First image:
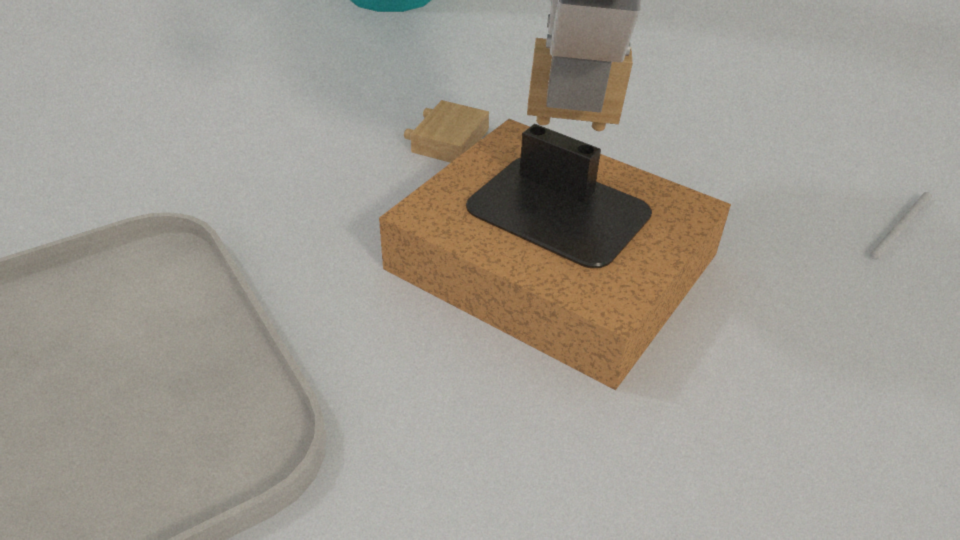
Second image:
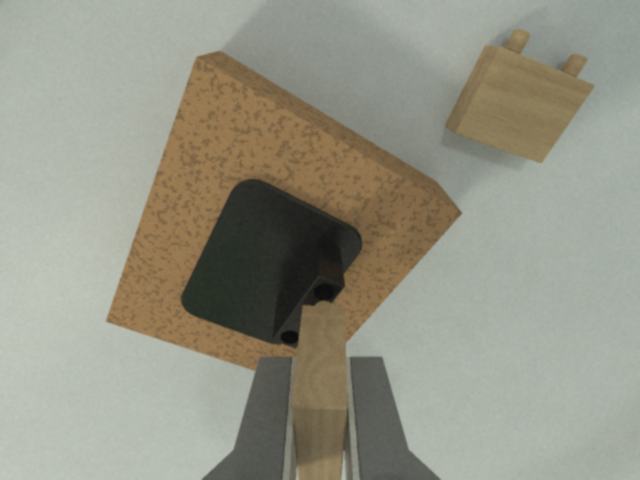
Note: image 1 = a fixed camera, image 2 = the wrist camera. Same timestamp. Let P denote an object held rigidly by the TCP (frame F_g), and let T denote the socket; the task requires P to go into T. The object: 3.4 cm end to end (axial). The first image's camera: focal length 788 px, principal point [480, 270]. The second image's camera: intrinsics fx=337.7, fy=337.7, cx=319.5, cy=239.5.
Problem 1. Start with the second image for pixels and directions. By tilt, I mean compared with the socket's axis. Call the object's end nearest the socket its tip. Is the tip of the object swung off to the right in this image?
Yes.
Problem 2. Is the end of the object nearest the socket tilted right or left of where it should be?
right
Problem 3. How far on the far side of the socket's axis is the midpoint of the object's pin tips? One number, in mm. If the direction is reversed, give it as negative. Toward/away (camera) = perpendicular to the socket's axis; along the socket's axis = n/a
3.3
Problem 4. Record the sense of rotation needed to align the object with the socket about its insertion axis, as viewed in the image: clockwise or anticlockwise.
clockwise
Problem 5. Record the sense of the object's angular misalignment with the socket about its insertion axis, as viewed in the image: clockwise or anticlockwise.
anticlockwise
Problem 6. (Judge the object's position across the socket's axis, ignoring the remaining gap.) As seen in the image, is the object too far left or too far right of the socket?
Too far right
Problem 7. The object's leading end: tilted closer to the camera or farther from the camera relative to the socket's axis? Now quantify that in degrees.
2° closer
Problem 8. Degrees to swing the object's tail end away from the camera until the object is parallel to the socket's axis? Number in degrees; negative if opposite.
-2
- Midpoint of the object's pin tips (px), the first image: [570, 125]
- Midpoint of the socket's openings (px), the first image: [561, 140]
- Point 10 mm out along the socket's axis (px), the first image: [563, 118]
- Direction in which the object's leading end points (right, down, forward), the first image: [-0.06, 0.69, 0.72]
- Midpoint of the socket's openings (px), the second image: [306, 315]
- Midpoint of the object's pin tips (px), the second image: [324, 331]
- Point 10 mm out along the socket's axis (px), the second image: [306, 340]
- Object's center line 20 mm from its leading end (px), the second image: [321, 392]
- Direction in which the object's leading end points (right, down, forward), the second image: [0.04, -0.57, 0.82]
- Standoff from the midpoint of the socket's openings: 3.8 mm
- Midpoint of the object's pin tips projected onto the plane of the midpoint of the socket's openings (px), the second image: [323, 322]
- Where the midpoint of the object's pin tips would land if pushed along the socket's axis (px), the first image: [569, 133]
